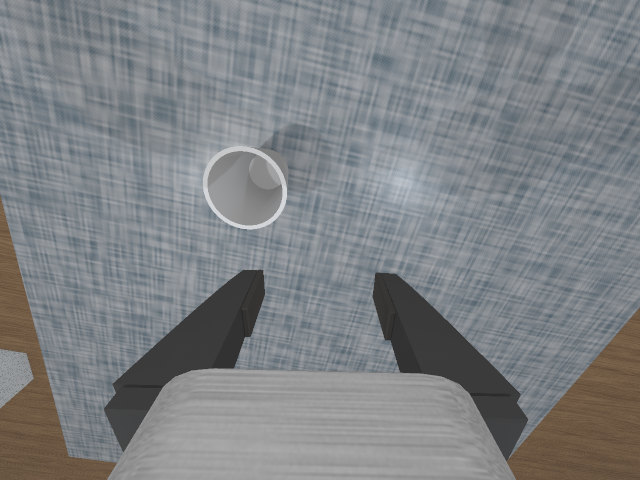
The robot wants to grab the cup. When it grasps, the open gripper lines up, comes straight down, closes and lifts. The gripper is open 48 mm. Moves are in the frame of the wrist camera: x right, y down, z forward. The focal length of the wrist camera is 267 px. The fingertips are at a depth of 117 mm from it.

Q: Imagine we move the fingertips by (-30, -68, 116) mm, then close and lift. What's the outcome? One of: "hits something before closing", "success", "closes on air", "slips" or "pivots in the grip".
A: success
